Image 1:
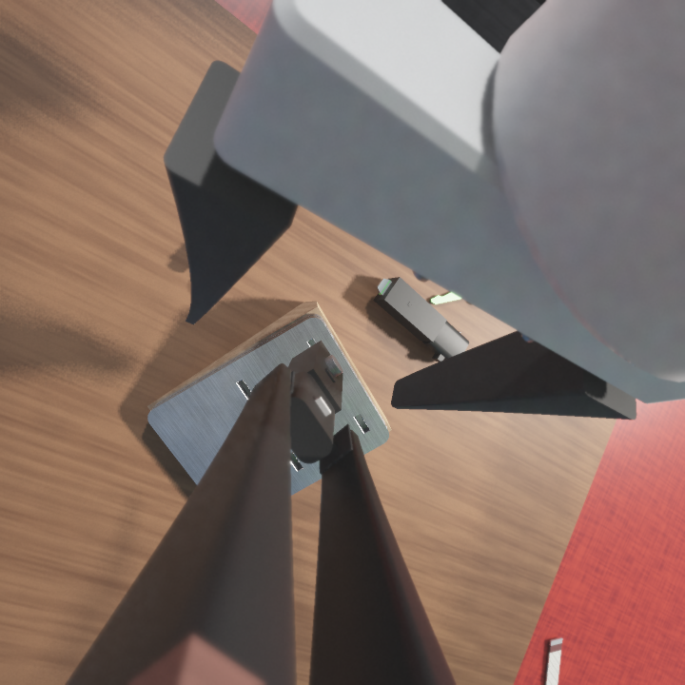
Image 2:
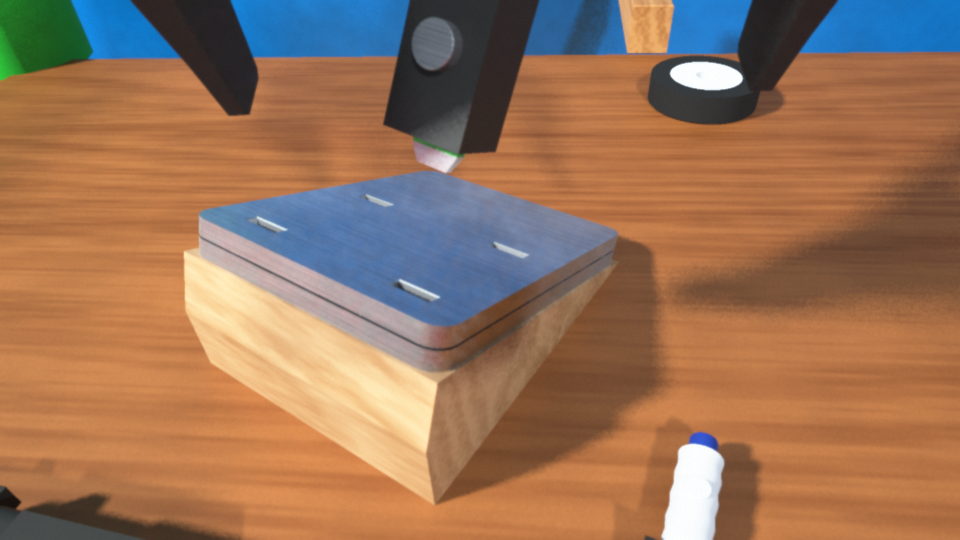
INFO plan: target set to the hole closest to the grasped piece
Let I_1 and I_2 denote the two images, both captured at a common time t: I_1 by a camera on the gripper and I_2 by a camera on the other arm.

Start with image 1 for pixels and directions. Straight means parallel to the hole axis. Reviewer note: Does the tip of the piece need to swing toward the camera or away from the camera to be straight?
The tip needs to swing 3° toward the camera.

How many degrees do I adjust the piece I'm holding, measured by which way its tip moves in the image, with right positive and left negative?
-6°

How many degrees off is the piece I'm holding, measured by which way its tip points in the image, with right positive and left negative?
6°

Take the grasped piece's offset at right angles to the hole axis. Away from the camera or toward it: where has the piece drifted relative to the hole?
Toward it

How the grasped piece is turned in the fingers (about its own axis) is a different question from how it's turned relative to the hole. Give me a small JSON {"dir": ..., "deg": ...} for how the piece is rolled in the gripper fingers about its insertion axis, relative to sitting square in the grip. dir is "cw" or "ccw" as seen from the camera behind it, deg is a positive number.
{"dir": "cw", "deg": 9}

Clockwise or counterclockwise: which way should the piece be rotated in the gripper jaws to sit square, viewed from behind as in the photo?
Counterclockwise
